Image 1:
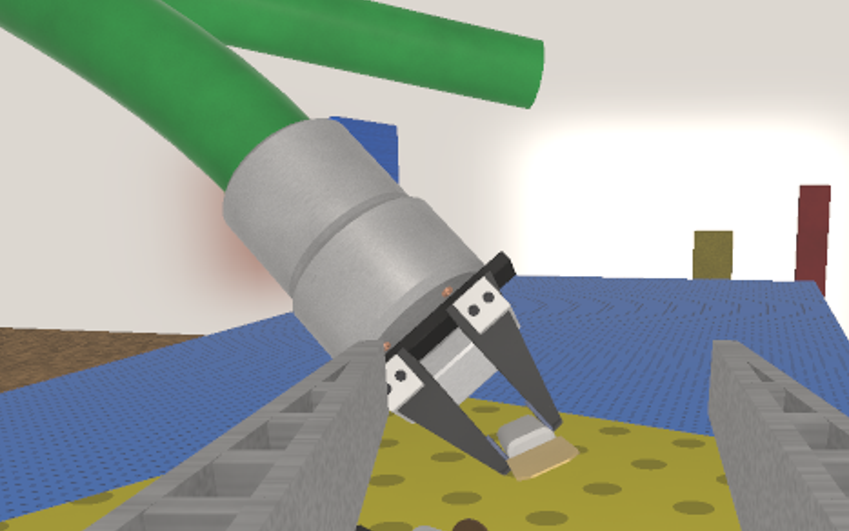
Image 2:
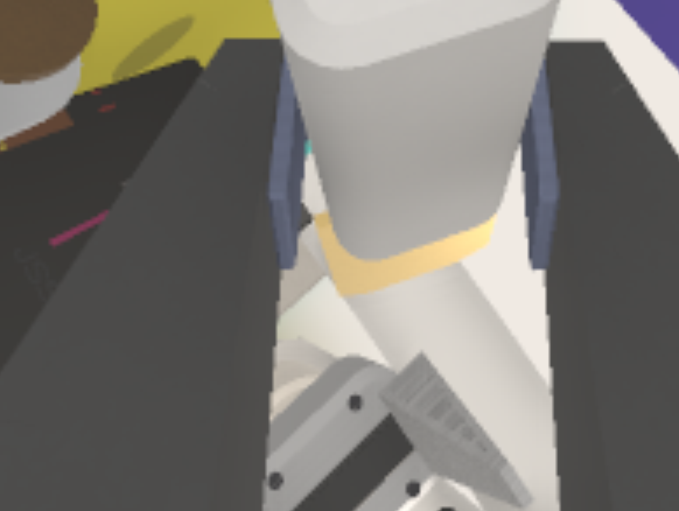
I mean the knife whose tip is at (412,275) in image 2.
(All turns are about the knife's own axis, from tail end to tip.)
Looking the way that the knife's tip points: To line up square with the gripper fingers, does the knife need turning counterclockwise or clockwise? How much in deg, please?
Clockwise, 18 deg

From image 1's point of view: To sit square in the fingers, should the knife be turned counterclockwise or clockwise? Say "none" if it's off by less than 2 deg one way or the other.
Counterclockwise

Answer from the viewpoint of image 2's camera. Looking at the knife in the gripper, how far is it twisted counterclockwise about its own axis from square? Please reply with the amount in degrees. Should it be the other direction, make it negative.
18
